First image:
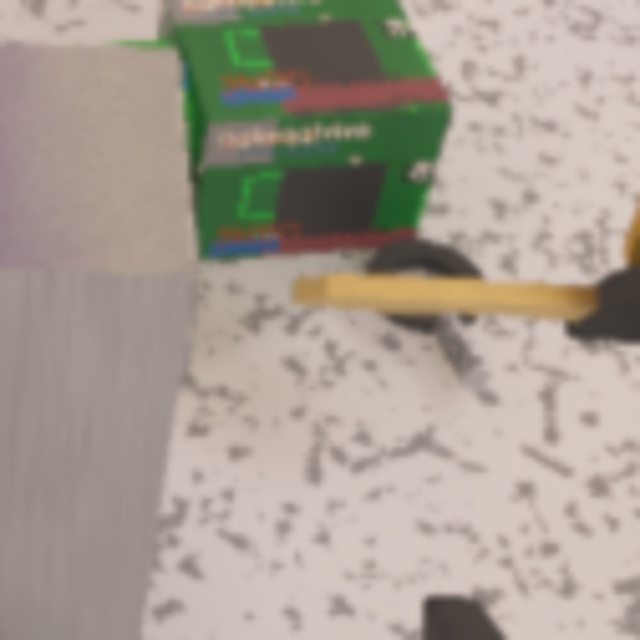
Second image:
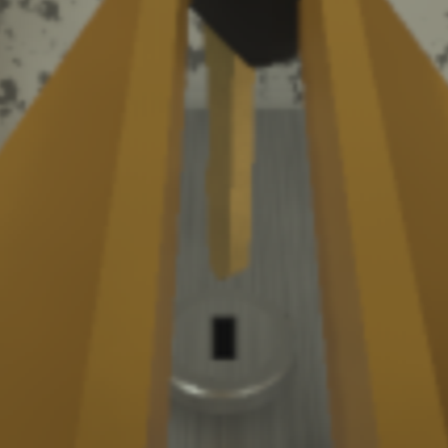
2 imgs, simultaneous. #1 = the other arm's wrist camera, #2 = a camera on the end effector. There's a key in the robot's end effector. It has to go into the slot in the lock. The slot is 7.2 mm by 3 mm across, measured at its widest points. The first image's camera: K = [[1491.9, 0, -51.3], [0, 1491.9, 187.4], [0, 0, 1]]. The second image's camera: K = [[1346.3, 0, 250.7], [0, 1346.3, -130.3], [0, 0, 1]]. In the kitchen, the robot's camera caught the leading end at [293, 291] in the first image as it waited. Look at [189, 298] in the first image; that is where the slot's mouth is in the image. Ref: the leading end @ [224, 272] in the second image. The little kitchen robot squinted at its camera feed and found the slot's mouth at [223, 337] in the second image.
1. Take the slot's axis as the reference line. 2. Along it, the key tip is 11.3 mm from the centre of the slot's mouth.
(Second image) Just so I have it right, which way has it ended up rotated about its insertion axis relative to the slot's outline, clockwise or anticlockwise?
Anticlockwise
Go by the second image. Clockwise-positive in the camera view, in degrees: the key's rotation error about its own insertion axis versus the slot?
-28.2°
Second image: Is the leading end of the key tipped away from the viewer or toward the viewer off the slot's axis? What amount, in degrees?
0.0°
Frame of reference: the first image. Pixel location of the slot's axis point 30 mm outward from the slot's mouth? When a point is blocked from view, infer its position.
[461, 308]
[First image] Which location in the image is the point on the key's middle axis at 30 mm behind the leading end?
[569, 302]
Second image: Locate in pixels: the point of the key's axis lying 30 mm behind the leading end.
[228, 43]
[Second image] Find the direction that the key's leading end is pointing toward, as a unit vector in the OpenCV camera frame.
[-0.02, 0.91, 0.42]
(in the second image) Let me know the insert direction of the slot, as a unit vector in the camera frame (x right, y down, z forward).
[-0.02, 0.91, 0.42]
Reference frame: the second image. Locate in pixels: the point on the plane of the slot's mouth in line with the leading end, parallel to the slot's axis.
[224, 348]
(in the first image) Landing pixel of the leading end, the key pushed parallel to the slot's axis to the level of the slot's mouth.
[191, 288]
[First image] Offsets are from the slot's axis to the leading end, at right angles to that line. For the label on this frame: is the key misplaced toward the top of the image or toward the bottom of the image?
Top
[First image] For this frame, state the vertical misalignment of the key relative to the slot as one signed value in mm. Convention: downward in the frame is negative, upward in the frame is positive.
+1.1 mm
